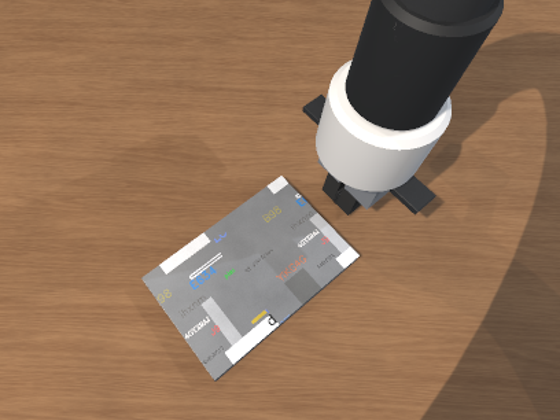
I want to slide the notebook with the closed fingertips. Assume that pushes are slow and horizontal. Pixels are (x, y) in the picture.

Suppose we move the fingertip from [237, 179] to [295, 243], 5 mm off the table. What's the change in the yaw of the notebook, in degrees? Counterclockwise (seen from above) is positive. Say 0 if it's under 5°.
-34
